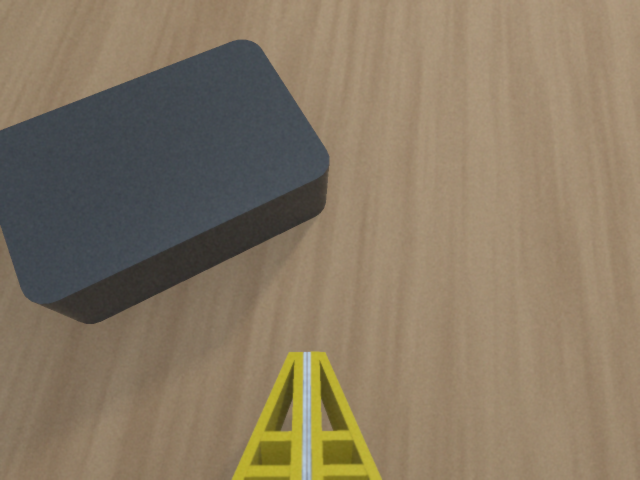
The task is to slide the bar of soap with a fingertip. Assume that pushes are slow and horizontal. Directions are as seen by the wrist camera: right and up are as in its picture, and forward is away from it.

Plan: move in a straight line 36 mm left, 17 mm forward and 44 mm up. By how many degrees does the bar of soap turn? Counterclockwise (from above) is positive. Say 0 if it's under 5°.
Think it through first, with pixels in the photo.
The push goes from (306, 368) to (189, 208).
In the photo, it goes mostly up.
The center of mass is at (168, 177). Projected to the push's height, it's at (171, 182).
The push's line passes through the center of mass.
Pushing up, through the center of mass, slides it with almost no turn.
Answer: 0

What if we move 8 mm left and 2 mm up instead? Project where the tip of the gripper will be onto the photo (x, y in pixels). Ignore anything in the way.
(276, 362)
